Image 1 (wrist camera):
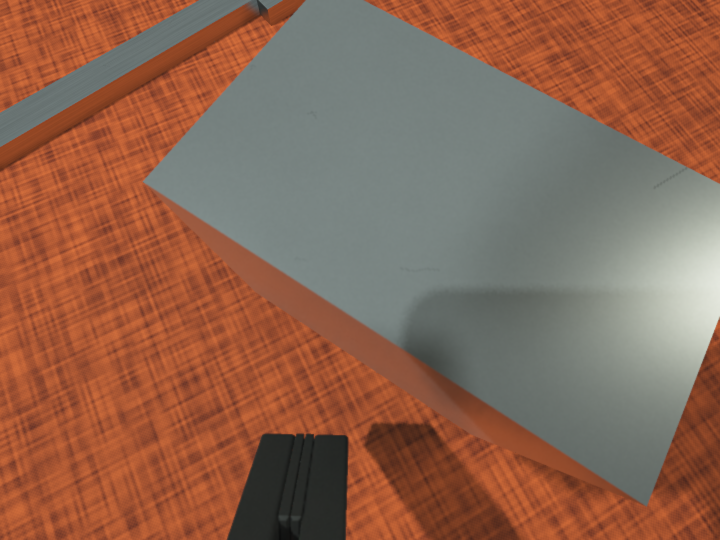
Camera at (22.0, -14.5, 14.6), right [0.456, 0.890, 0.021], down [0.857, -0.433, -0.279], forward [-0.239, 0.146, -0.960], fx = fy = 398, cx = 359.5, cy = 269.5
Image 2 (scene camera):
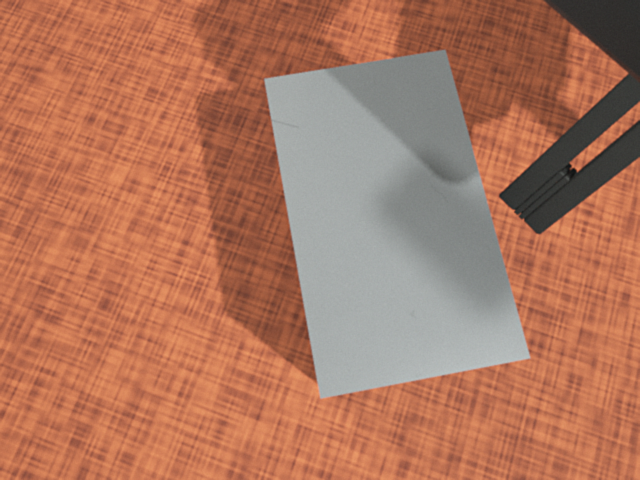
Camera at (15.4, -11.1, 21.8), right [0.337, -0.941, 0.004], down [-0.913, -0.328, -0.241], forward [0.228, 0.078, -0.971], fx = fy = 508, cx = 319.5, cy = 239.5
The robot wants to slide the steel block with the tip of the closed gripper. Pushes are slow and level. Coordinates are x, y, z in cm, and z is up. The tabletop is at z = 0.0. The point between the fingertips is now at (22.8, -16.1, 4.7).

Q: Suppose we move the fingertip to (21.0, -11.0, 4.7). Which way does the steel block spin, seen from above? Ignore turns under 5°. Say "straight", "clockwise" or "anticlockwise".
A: anticlockwise

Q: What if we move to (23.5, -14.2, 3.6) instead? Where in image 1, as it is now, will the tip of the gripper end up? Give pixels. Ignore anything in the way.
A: (387, 430)

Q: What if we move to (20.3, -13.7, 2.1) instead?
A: (350, 321)

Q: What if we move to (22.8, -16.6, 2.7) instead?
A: (295, 448)

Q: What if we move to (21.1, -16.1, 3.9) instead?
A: (280, 378)

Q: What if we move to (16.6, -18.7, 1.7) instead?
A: (164, 291)

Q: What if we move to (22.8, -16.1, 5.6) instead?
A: (300, 455)

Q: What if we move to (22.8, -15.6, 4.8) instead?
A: (324, 439)
